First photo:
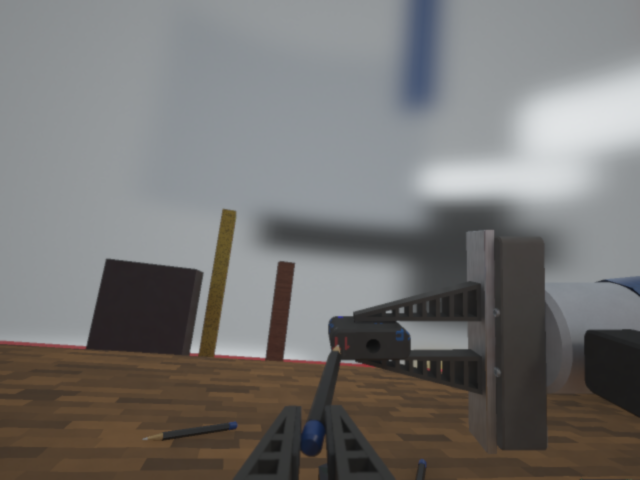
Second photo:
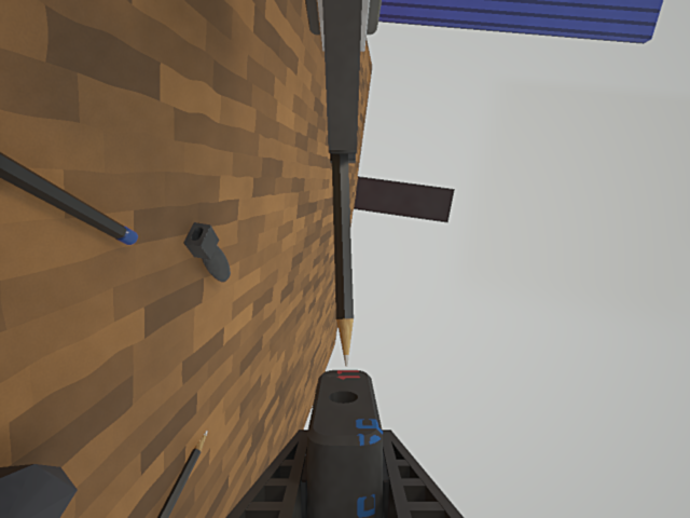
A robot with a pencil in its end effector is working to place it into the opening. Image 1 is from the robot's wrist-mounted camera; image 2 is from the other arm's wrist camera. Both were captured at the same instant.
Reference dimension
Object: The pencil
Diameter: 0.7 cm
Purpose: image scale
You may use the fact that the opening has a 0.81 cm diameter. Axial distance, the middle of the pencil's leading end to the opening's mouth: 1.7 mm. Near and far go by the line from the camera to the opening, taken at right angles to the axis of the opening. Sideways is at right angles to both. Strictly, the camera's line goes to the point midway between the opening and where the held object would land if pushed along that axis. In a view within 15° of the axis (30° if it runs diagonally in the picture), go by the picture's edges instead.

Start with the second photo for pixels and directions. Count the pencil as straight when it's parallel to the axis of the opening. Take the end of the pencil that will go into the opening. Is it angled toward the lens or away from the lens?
Toward the lens
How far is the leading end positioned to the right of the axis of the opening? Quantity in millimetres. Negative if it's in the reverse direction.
0.9
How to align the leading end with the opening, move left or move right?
left
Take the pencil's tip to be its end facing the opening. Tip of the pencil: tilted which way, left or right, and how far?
1.8° to the right
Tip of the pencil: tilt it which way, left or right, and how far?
1.8° to the left
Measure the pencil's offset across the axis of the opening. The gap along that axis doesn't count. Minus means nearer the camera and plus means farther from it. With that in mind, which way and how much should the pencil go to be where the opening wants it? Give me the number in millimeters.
-20.0 mm
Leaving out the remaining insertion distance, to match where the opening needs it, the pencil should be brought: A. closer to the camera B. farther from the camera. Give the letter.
A
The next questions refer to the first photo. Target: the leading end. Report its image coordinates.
(337, 345)
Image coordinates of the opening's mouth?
(373, 346)
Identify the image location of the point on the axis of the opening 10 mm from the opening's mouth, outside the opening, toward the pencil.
(376, 351)
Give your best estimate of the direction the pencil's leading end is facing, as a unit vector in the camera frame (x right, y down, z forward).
[0.15, -0.01, 0.99]
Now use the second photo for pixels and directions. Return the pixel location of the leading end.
(346, 366)
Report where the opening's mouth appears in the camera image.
(343, 396)
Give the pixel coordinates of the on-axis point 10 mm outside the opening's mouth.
(343, 361)
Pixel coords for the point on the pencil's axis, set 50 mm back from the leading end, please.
(341, 221)
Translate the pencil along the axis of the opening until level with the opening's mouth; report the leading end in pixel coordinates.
(346, 371)
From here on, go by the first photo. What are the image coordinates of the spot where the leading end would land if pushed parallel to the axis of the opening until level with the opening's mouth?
(337, 344)
